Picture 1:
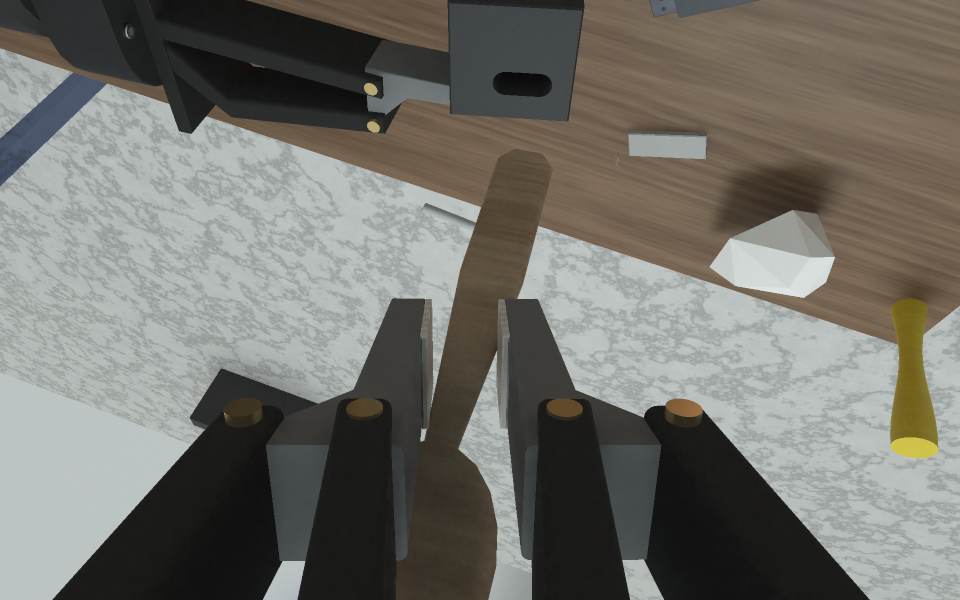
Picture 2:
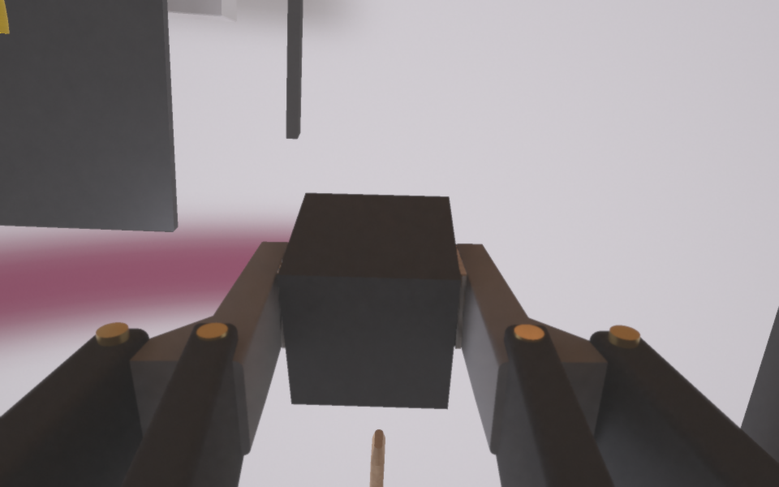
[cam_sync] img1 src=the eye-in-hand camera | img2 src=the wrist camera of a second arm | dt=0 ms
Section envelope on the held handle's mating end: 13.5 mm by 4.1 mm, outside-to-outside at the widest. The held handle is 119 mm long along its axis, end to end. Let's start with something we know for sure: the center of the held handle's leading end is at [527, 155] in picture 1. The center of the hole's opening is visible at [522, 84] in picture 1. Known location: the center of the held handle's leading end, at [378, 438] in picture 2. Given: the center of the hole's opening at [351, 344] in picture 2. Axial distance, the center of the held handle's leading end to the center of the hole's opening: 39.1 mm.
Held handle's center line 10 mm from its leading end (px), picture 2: [377, 464]
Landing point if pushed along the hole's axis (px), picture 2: [379, 339]
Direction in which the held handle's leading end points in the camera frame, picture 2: [0.04, -0.92, -0.39]
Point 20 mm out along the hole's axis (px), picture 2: [353, 399]
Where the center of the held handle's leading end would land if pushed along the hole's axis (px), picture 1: [533, 63]
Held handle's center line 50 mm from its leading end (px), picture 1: [478, 319]
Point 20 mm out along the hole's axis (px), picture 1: [519, 128]
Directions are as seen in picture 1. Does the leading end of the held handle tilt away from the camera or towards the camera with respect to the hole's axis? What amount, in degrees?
Towards, 1°
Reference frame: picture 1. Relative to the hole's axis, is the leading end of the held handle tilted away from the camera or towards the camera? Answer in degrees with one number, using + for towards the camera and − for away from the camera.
1
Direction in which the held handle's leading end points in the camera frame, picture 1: [0.24, -0.77, 0.59]
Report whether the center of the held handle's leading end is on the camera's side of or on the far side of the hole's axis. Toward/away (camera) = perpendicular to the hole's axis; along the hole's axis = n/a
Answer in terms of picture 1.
Camera's side
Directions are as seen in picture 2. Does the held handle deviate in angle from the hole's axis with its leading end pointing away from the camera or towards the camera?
Away
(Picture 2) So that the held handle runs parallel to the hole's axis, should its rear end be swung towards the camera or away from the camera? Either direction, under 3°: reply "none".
Away
